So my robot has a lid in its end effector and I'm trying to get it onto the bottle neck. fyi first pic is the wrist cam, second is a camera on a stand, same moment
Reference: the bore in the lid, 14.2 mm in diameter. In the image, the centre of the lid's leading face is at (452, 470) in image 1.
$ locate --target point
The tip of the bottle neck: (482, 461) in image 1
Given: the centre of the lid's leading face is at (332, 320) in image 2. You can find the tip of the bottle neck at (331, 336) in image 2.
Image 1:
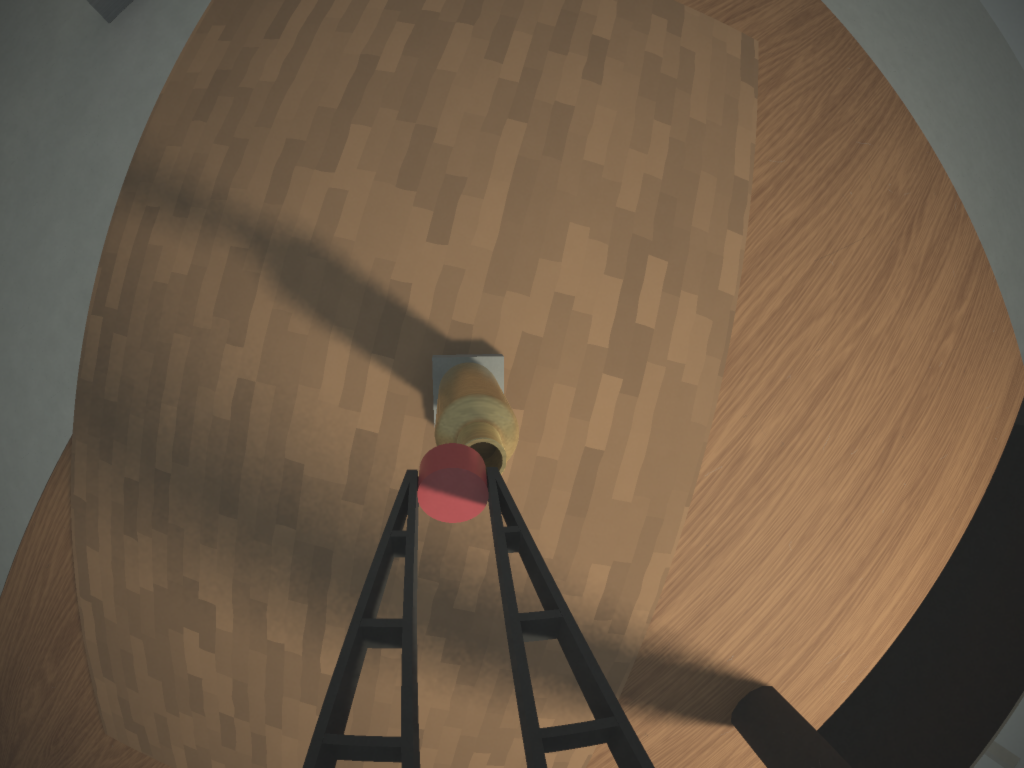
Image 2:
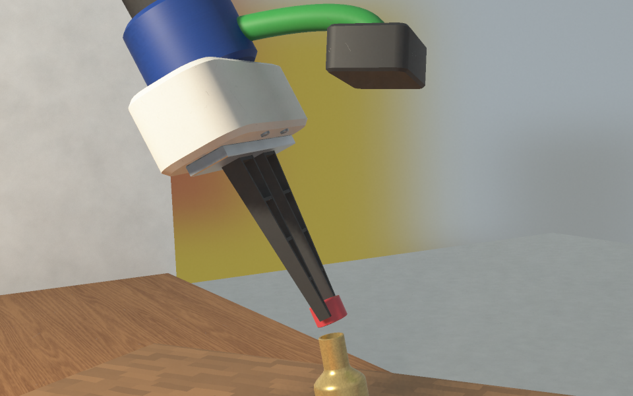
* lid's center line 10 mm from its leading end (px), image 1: (452, 493)
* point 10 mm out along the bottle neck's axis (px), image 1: (485, 474)
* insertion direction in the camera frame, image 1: [-0.12, -0.19, 0.97]
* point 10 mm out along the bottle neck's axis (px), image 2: (327, 317)
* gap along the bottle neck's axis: 6 mm
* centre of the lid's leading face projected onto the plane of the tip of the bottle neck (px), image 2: (334, 331)
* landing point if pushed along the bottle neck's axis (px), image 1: (452, 462)
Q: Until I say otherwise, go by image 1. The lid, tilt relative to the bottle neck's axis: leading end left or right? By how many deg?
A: right, 2°
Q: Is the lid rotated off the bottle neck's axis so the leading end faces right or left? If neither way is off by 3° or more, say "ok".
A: ok
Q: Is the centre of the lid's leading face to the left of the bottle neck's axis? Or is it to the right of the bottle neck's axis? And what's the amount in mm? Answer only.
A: left, 8 mm
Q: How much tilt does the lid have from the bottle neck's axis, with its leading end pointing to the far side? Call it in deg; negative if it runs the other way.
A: -14
